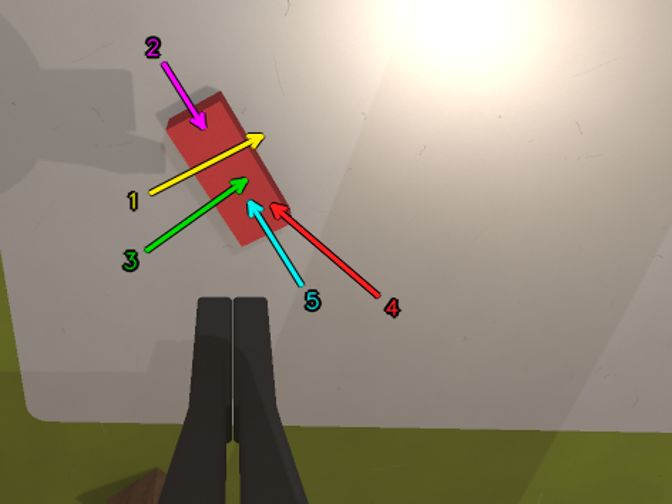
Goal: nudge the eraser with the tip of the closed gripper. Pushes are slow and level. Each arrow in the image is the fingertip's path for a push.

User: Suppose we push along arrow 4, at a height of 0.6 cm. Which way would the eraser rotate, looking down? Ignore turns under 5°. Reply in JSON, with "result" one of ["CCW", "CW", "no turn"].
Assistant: {"result": "no turn"}
